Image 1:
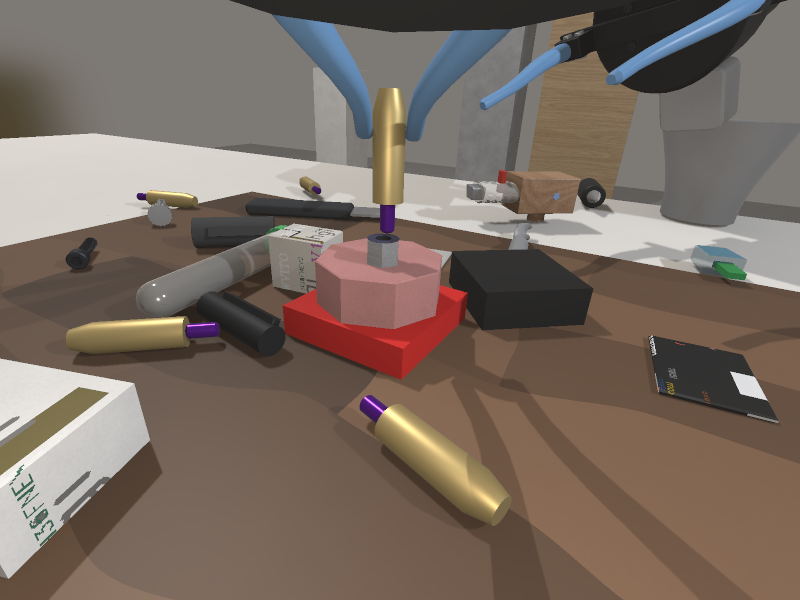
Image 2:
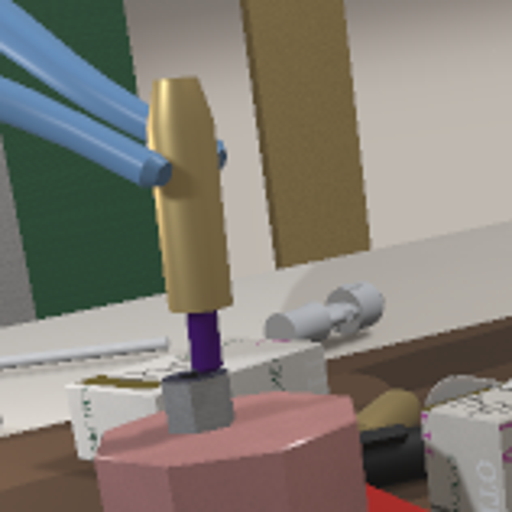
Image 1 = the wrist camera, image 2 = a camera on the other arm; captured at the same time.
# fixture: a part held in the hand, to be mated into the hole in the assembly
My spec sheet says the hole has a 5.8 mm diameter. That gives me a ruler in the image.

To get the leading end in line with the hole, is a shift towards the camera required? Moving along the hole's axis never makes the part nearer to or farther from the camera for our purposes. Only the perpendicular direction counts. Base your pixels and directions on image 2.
no
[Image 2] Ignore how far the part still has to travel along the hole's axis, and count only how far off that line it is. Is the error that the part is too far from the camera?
No
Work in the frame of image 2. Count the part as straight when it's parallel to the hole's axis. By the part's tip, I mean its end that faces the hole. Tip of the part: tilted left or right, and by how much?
Left by 2°
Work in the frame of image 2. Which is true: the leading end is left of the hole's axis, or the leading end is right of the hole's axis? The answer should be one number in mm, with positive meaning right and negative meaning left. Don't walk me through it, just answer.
2.5
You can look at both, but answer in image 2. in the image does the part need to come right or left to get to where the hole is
left
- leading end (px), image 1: [387, 231]
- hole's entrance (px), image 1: [383, 238]
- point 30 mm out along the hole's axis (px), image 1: [385, 151]
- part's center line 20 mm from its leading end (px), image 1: [388, 176]
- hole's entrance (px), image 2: [194, 375]
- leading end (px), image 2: [208, 370]
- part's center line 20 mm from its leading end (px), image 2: [194, 253]
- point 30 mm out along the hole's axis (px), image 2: [166, 200]
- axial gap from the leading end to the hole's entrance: 1.1 mm
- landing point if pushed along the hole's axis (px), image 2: [209, 377]
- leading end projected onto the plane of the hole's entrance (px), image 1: [387, 234]
